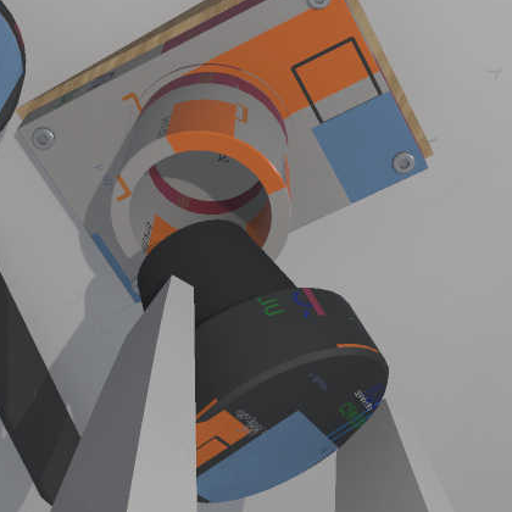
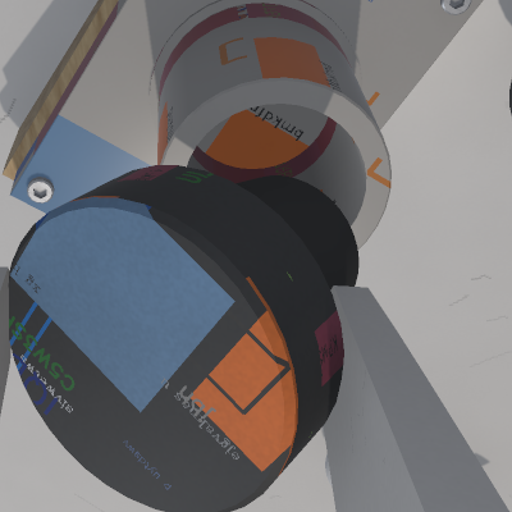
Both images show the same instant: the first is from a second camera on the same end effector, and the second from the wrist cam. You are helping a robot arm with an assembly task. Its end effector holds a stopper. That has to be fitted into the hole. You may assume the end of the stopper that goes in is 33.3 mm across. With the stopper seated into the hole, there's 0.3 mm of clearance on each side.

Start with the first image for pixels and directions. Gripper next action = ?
Swing the stopper's back end 29° left and 19° toward the camera, pivoting on its leading end. Then slide it straight in.
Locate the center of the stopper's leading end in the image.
(194, 262)
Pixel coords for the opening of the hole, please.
(200, 216)
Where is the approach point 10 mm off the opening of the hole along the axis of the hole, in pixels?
(197, 236)
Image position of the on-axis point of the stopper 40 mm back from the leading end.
(275, 416)
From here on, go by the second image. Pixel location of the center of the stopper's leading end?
(286, 250)
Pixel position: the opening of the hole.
(274, 189)
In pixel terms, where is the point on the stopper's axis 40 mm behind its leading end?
(149, 355)
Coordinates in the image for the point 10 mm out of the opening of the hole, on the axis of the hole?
(279, 215)
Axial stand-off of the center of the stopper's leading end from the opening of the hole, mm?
21.8 mm
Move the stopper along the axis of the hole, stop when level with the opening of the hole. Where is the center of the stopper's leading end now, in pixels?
(273, 189)
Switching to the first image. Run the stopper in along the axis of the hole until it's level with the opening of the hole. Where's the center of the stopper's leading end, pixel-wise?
(200, 216)
